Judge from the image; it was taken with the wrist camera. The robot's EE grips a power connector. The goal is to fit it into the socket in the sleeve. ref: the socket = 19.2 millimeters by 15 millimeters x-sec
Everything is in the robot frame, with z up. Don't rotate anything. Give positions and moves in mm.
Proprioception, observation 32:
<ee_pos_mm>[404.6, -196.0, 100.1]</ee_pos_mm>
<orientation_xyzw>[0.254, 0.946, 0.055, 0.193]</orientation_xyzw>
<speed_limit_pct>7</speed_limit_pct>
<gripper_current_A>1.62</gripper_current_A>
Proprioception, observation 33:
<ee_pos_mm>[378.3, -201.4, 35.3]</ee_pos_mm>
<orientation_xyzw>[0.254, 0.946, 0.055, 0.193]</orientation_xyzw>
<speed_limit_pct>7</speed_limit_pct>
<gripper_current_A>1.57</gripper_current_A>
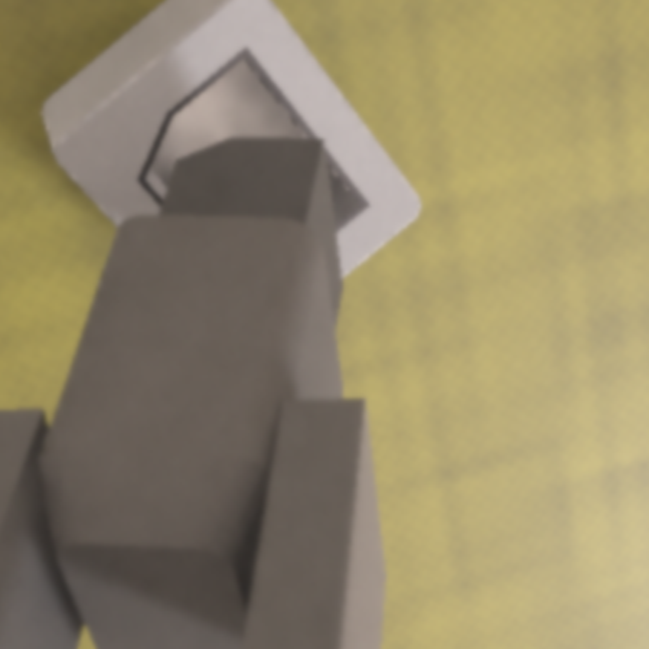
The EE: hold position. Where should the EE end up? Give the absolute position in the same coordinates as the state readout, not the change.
[378.3, -201.4, 35.3]
